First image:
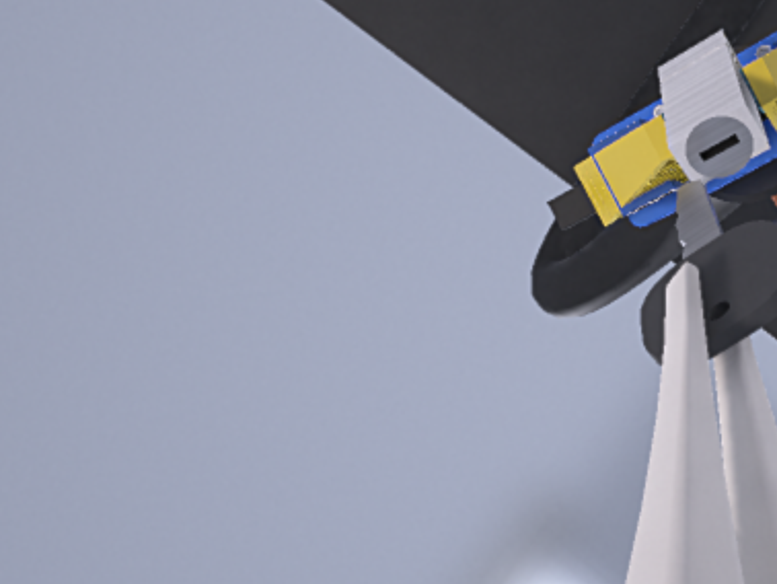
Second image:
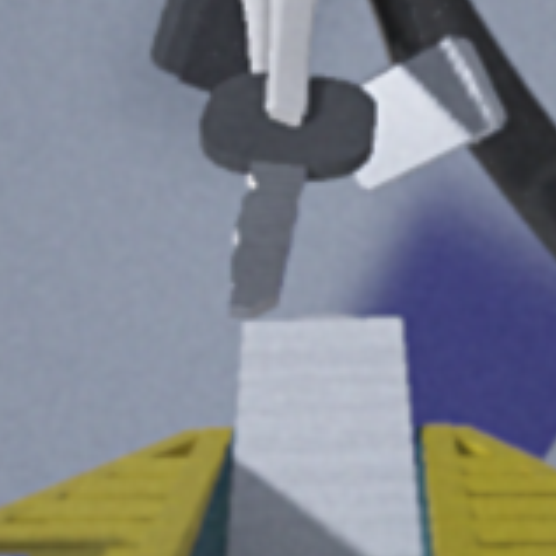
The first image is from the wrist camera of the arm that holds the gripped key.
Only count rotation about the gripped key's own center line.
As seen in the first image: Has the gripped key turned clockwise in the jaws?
yes
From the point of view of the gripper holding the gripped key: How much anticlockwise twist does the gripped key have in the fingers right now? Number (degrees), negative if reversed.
-22
